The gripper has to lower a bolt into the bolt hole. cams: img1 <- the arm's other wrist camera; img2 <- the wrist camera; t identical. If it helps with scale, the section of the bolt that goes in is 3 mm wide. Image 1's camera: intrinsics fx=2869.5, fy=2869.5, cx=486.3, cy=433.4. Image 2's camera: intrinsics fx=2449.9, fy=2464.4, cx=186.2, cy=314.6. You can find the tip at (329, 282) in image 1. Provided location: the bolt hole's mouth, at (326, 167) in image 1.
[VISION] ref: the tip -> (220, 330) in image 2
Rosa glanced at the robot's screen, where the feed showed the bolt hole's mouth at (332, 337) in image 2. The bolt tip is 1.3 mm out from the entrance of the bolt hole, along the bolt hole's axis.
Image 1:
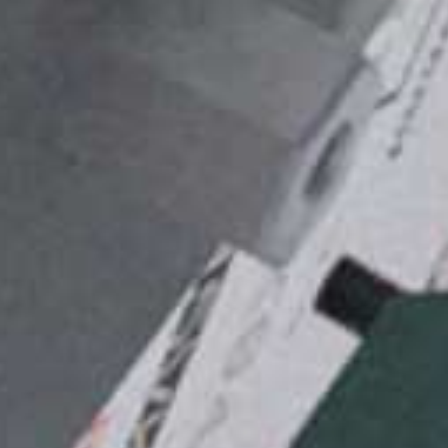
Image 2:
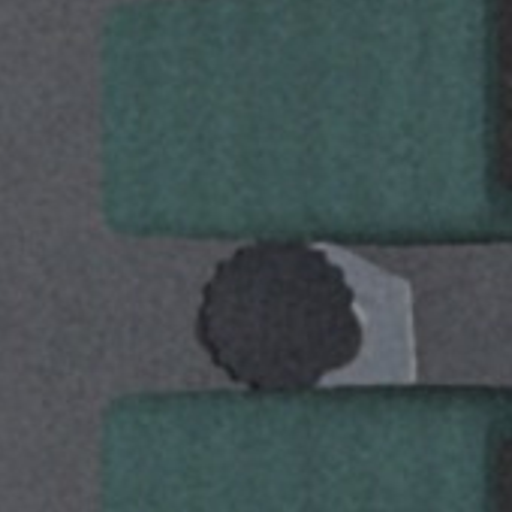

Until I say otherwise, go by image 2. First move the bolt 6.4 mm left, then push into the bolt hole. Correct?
No. That move goes the wrong way. Swing the bolt's back end 2.9° toward the bottom of the picture, pivoting on its tip. Move the bolt 6.4 mm right. Then push it straight in.
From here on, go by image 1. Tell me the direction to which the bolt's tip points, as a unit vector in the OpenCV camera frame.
[-0.85, -0.51, 0.14]
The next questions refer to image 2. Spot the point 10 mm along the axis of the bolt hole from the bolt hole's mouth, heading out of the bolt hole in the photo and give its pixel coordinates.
(376, 339)
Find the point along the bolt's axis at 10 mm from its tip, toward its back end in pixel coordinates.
(255, 321)
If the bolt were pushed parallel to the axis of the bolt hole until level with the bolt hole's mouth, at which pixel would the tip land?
(216, 330)
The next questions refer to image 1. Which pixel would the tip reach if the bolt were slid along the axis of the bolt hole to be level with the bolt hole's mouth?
(301, 267)
